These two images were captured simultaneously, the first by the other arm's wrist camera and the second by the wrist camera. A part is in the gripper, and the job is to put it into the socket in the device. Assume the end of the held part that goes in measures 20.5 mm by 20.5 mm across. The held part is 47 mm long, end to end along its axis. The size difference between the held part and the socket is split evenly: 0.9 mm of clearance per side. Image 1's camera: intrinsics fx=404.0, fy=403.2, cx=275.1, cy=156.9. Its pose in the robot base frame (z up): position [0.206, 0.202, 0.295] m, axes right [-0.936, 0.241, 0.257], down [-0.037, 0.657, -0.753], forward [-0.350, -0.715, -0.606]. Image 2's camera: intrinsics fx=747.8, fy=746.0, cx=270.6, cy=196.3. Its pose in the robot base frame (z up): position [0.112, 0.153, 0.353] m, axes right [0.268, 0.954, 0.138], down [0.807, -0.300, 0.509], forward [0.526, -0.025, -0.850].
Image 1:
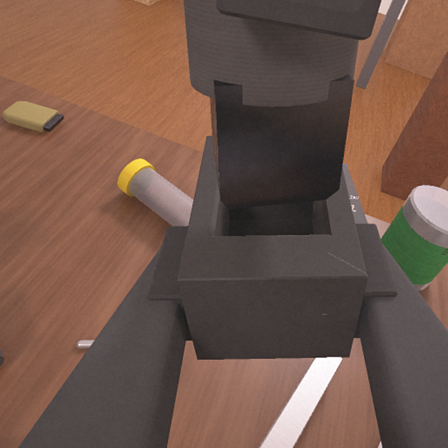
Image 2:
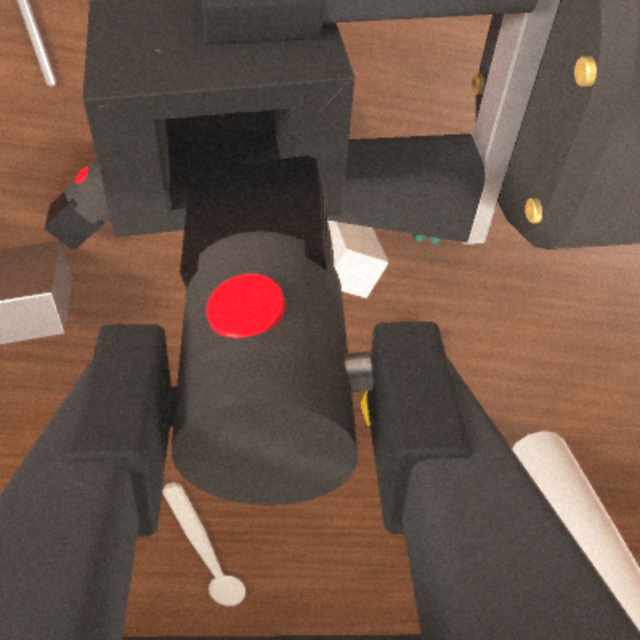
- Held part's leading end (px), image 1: [269, 177]
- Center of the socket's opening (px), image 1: [270, 193]
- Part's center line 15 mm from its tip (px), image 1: [271, 106]
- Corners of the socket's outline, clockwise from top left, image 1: [223, 162], [316, 161], [327, 232], [213, 233]
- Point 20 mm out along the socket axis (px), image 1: [269, 116]
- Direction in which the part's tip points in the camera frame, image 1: [-0.03, 0.85, 0.52]
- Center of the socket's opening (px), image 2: [228, 165]
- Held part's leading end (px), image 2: [264, 200]
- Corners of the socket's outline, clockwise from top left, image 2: [158, 122], [291, 111], [289, 202], [171, 213]
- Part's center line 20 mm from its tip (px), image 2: [264, 291]
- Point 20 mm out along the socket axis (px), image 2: [239, 250]
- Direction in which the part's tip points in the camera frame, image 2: [-0.01, -0.70, 0.72]
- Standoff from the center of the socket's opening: 9 mm
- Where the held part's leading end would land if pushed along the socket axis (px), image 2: [257, 162]
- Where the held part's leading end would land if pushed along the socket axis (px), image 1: [270, 211]

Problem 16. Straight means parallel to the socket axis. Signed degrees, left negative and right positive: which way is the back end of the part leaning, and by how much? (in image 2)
-7°

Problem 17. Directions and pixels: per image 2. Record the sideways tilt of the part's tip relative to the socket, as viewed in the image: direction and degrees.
Right, 7°

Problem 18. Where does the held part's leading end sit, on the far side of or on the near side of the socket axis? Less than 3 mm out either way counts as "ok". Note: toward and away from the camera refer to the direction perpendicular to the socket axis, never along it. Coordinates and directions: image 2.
ok

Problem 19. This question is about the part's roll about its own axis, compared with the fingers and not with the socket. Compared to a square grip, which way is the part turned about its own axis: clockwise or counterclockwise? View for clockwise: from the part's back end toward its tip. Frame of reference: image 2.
Counterclockwise

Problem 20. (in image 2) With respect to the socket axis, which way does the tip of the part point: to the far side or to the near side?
Far side

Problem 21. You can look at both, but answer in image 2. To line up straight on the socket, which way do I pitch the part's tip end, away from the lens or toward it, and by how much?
Toward the lens, 3°

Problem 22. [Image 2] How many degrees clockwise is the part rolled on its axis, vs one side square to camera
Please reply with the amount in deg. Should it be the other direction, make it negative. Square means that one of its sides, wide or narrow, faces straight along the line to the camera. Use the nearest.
-11

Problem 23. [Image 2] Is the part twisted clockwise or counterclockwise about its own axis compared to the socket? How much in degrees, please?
10 deg counterclockwise
